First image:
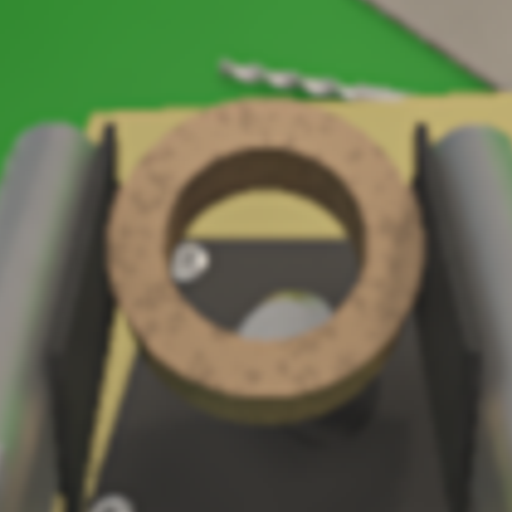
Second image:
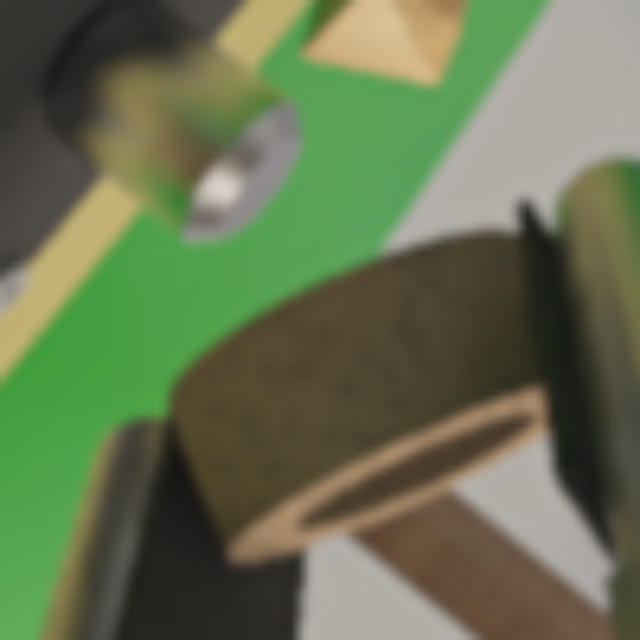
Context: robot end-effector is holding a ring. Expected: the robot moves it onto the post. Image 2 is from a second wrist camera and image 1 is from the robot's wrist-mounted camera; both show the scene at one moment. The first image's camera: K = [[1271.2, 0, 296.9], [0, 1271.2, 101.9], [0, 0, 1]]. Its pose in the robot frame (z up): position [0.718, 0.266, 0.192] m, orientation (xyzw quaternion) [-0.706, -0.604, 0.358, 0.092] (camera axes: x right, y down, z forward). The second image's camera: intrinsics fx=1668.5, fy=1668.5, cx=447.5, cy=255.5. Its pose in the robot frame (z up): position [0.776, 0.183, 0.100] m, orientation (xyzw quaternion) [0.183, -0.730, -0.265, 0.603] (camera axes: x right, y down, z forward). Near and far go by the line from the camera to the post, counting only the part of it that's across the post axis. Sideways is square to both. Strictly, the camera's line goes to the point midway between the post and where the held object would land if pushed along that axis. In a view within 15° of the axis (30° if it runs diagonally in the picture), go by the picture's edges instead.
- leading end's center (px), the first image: (265, 280)
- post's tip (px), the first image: (276, 339)
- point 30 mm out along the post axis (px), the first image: (157, 214)
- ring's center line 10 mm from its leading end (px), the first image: (265, 250)
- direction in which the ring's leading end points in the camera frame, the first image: [-0.02, 0.44, 0.90]
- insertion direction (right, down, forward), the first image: [0.39, 0.56, 0.73]
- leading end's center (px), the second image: (350, 324)
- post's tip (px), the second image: (260, 187)
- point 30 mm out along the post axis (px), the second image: (553, 416)
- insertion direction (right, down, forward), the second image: [-0.78, -0.61, 0.13]
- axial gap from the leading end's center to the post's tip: 13 mm
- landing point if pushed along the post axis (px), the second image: (231, 229)
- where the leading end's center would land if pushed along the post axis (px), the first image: (309, 328)
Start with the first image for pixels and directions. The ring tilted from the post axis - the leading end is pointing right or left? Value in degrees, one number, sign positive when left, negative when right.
12
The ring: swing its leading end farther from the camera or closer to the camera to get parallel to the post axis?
closer
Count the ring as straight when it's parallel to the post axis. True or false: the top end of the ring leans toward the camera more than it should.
True
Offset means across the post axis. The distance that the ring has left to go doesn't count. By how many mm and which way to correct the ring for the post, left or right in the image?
4 mm left
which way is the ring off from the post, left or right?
right
